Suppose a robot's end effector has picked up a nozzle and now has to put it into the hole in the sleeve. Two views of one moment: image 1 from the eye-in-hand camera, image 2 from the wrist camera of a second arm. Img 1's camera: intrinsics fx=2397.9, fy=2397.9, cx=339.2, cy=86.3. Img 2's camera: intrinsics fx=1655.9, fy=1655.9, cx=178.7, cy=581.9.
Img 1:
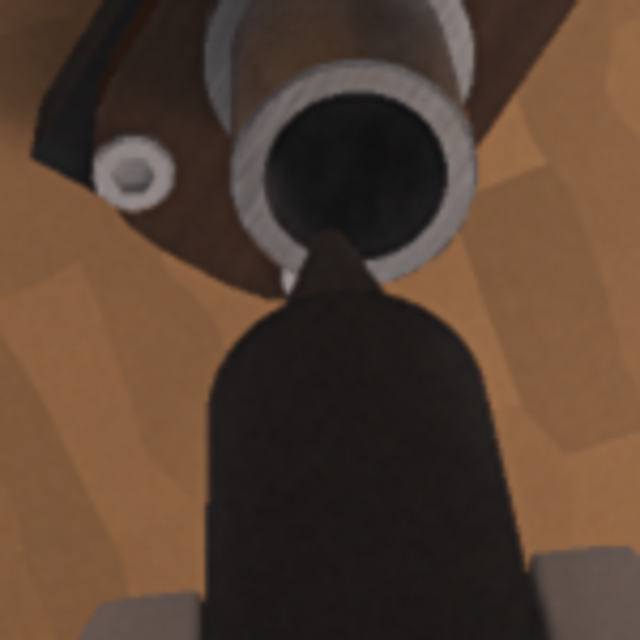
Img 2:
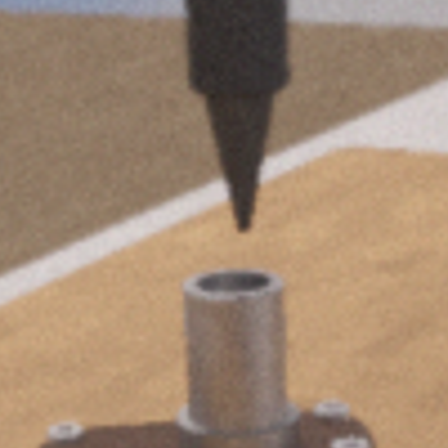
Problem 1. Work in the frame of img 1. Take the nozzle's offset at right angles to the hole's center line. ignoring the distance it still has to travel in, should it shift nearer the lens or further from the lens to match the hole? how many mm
nearer the lens, 0.7 mm
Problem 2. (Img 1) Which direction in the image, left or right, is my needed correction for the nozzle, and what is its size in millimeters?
Right, 2.3 mm
